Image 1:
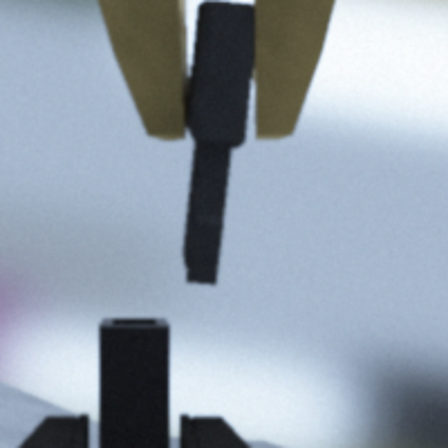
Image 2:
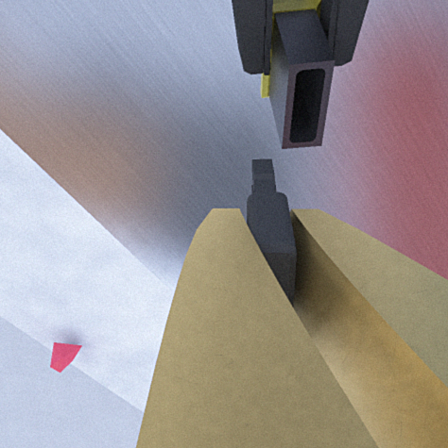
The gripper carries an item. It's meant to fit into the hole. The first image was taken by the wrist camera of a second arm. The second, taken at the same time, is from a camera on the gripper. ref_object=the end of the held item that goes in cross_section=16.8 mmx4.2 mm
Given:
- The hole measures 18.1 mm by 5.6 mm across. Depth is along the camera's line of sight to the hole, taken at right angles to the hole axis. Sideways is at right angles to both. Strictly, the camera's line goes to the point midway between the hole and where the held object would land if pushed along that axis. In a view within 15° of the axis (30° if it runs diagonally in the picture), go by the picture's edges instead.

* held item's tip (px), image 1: (198, 269)
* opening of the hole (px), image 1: (134, 321)
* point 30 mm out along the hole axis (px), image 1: (134, 86)
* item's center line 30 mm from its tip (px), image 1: (221, 59)
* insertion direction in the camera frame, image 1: [0.00, 1.00, 0.02]
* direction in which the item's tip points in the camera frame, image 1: [-0.09, 0.95, 0.29]
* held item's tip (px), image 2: (261, 190)
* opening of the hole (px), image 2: (306, 107)
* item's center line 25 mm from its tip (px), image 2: (267, 255)
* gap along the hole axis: 6.7 mm
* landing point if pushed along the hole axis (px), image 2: (257, 170)
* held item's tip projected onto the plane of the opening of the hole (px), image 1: (198, 315)

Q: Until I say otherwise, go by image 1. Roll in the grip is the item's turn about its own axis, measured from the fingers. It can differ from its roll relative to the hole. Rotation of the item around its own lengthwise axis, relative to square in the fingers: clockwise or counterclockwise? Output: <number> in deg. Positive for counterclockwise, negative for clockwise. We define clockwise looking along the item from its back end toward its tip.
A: 5

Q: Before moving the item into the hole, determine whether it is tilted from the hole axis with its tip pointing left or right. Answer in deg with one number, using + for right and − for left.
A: -6

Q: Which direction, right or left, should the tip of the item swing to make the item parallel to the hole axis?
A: right

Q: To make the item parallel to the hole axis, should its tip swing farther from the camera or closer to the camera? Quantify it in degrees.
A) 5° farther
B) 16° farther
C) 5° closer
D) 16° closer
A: D

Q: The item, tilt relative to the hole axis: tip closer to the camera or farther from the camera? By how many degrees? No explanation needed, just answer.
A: farther, 16°

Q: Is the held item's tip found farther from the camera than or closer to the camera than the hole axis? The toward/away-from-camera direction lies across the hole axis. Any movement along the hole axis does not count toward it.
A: farther

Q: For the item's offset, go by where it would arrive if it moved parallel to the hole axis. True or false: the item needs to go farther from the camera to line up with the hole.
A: False
